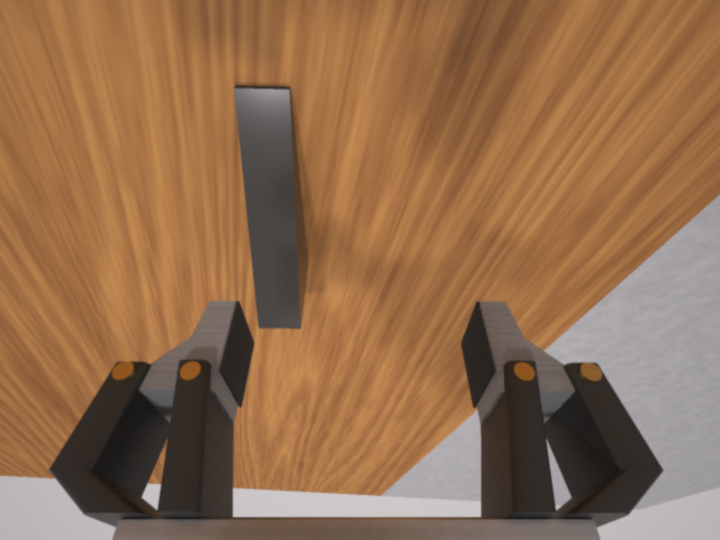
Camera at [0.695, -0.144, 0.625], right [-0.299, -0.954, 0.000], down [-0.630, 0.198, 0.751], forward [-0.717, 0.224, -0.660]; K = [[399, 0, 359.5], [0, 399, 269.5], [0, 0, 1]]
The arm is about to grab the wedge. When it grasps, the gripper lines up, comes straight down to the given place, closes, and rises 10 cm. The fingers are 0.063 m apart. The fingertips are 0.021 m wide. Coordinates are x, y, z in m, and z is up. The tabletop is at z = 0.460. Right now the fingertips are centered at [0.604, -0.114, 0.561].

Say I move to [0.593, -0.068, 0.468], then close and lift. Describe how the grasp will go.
It's held firmly, and lifts cleanly.

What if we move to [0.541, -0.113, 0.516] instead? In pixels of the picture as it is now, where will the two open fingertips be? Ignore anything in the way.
[329, 314] and [462, 315]
